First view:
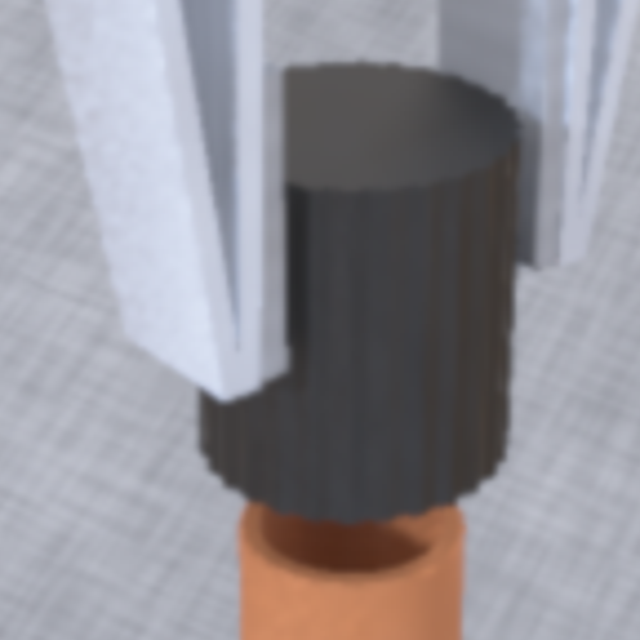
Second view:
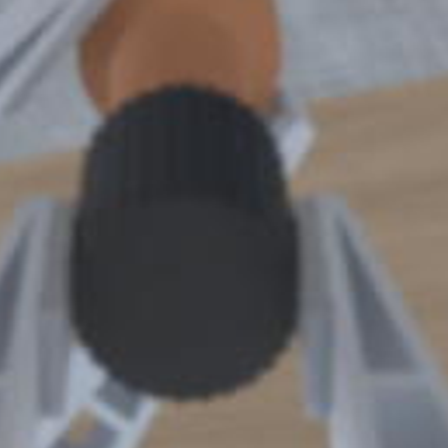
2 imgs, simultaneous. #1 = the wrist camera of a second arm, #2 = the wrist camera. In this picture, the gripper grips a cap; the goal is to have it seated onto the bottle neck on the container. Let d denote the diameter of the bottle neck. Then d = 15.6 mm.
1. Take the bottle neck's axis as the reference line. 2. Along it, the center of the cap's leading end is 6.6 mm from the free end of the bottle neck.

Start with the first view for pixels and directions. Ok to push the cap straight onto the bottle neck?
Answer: Yes. It's lined up and straight, so guide it straight on.
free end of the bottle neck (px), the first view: (352, 520)
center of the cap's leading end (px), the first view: (354, 437)
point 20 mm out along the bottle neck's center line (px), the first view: (354, 257)
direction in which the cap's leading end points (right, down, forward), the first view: [-0.02, 0.89, 0.45]
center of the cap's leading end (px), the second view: (183, 175)
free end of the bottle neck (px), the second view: (181, 144)
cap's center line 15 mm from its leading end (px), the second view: (184, 254)
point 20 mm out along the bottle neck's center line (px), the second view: (184, 245)
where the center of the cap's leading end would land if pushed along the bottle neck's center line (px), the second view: (182, 145)
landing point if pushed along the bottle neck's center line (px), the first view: (353, 520)
